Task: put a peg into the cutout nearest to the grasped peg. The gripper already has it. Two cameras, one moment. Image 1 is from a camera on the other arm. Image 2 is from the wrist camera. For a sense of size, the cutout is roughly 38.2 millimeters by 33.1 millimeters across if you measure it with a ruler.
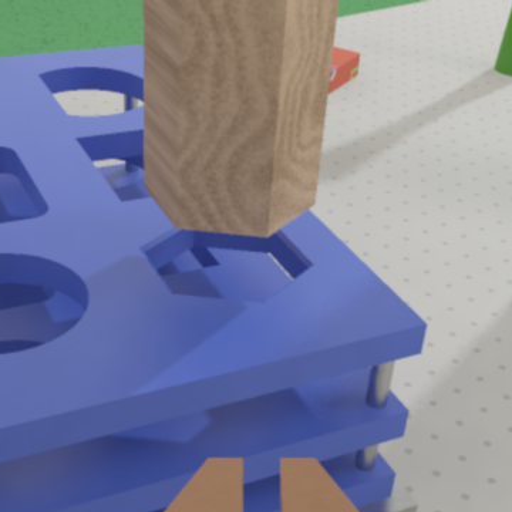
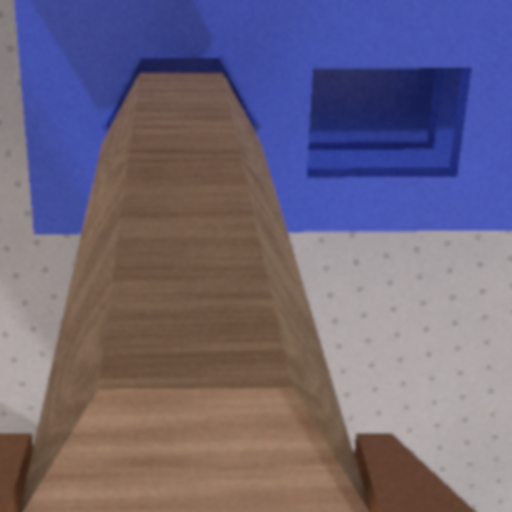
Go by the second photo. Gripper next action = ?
It's lined up and straight, so slide it straight in.
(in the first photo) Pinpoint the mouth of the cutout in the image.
(226, 256)
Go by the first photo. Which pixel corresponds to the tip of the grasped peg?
(229, 196)
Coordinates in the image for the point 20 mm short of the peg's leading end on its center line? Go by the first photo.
(234, 109)
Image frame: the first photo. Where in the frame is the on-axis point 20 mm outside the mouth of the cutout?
(230, 177)
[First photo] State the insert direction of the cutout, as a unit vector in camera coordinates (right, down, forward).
[-0.07, 0.80, 0.59]
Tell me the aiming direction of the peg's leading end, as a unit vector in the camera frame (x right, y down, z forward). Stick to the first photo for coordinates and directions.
[-0.07, 0.80, 0.59]
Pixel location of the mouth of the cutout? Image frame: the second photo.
(181, 125)
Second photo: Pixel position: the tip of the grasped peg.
(181, 143)
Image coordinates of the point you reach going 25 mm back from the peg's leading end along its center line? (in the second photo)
(182, 177)
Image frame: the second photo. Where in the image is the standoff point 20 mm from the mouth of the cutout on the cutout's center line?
(181, 148)
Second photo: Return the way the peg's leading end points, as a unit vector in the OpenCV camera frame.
[-0.02, -0.45, 0.89]
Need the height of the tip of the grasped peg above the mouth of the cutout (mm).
16 mm
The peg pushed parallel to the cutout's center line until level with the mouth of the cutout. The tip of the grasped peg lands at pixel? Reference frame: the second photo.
(180, 125)
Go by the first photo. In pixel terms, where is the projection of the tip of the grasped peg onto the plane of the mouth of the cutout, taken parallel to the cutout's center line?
(226, 256)
